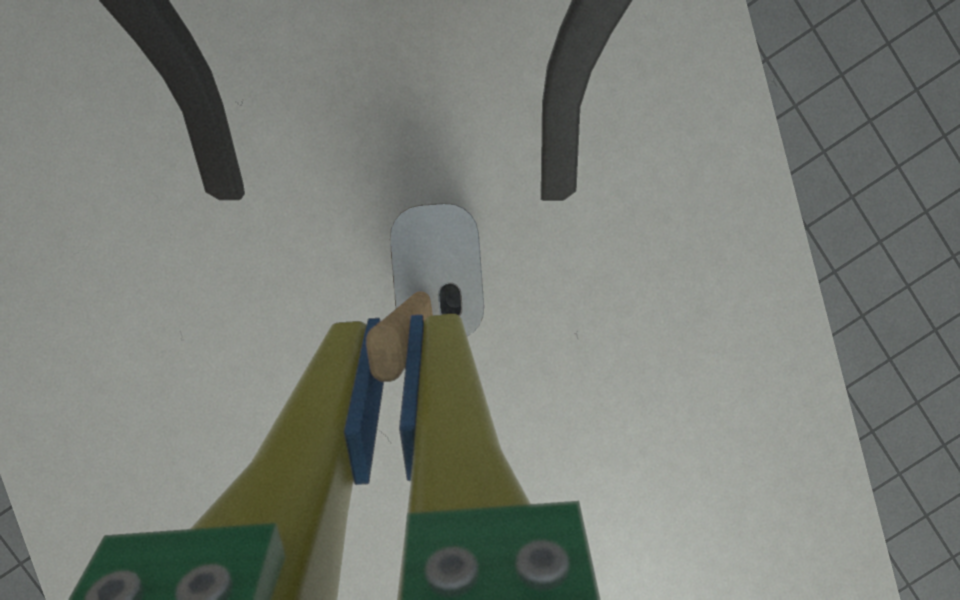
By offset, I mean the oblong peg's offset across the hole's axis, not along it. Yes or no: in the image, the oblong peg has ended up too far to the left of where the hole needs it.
Yes
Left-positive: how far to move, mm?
-7.3 mm
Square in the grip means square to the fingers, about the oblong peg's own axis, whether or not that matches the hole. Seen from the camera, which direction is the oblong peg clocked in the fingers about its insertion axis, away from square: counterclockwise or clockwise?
counterclockwise
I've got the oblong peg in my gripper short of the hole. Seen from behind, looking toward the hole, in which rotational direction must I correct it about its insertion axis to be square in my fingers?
Clockwise
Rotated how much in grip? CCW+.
+4°
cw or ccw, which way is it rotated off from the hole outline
ccw
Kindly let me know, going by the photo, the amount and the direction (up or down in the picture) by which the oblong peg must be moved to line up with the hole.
Up, 1.8 mm
